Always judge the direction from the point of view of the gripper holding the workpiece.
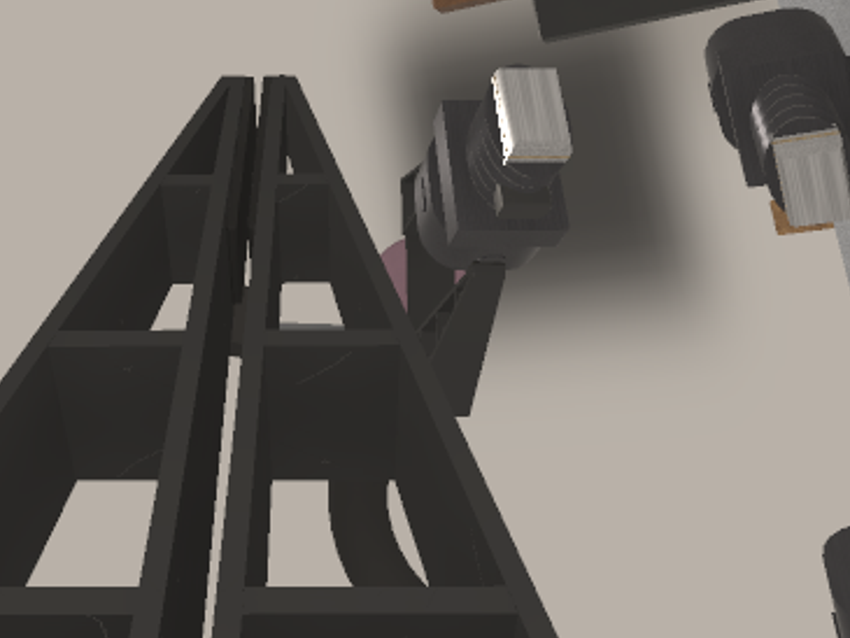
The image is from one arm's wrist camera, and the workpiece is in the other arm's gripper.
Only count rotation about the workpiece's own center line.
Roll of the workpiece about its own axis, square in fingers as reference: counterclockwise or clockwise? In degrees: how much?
4° clockwise

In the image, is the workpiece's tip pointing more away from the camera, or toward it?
toward

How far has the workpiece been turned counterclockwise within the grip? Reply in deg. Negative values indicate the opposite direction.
-4
